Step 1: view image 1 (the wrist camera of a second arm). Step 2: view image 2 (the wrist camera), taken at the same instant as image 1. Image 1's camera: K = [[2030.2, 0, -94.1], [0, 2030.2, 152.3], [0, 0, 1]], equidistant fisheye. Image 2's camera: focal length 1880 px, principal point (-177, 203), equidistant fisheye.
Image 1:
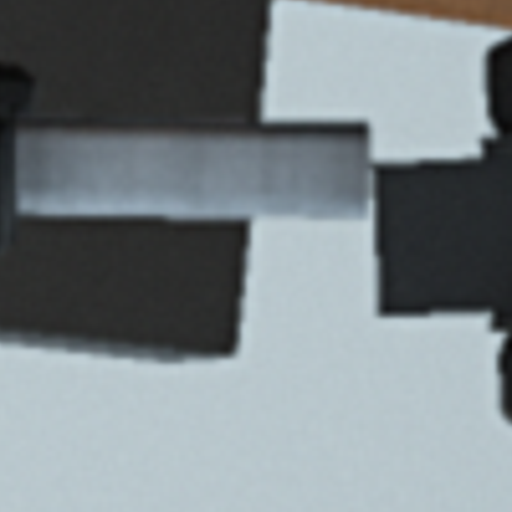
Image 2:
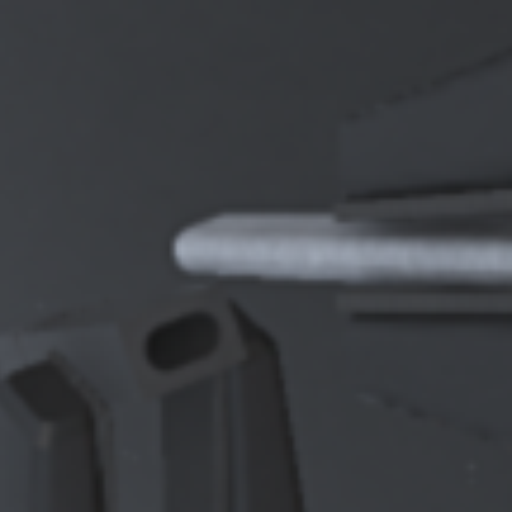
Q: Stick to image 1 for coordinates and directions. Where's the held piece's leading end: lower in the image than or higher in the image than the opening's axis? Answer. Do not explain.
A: higher
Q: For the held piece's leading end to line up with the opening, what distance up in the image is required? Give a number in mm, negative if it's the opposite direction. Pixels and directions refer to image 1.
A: -5.2
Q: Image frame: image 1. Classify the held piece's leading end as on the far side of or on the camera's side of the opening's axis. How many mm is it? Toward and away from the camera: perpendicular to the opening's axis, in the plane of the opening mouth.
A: far side, 7.4 mm
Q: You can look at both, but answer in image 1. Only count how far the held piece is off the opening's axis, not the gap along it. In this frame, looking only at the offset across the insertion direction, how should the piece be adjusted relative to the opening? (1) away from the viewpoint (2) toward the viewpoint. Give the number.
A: 2
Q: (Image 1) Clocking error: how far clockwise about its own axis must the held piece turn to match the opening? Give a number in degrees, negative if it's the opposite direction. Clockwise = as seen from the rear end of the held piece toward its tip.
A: 0
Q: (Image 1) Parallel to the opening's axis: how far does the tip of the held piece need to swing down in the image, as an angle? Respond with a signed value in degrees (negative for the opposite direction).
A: -4
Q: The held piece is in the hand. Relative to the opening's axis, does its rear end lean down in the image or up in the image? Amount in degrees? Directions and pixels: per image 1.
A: up, 4 deg
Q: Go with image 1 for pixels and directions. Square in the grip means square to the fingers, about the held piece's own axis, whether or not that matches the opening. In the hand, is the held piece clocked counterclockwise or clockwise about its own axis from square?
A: counterclockwise
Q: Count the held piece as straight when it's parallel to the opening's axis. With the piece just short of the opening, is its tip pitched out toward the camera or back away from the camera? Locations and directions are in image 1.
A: Back away from the camera
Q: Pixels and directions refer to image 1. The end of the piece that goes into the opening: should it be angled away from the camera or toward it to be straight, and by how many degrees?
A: Toward the camera, 7°
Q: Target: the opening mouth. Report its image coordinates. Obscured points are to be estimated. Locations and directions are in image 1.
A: (377, 240)
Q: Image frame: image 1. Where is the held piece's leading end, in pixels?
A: (368, 170)
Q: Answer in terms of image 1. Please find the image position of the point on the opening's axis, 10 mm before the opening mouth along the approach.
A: (242, 246)
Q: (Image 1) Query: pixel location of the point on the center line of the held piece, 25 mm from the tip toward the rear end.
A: (44, 164)
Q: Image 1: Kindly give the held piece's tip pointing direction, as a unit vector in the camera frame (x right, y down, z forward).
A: [0.99, 0.02, -0.17]
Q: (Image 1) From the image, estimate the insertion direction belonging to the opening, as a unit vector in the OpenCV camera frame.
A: [0.96, -0.05, -0.29]
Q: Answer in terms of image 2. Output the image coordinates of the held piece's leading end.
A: (211, 243)
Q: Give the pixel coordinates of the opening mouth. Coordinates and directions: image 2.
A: (182, 341)
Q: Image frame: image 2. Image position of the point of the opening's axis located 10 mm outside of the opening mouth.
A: (230, 336)
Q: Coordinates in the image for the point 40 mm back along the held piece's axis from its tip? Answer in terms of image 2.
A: (495, 251)
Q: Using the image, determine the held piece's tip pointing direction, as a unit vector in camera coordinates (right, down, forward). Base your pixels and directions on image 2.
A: [-0.33, 0.00, 0.94]
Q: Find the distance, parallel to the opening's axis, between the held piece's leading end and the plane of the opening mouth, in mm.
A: 1.0 mm
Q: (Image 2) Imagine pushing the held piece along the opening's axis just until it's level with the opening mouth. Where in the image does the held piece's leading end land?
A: (206, 244)
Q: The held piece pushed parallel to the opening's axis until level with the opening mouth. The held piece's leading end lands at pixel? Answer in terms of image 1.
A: (380, 169)
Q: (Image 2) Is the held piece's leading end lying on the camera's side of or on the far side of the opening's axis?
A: far side
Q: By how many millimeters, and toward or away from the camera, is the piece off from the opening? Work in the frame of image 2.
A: 3.7 mm away from the camera.
